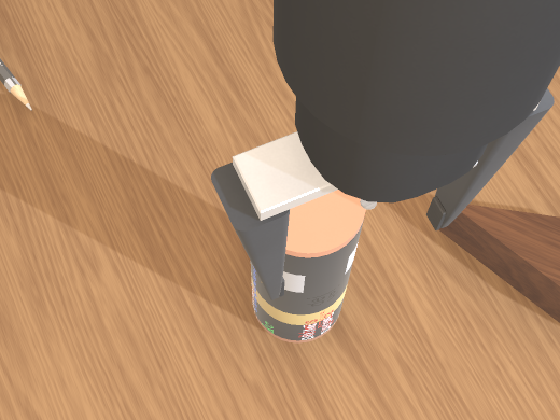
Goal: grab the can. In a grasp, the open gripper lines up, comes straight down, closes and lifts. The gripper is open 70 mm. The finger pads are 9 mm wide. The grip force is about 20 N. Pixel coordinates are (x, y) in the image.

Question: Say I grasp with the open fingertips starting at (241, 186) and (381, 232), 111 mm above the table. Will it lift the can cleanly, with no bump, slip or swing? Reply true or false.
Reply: true
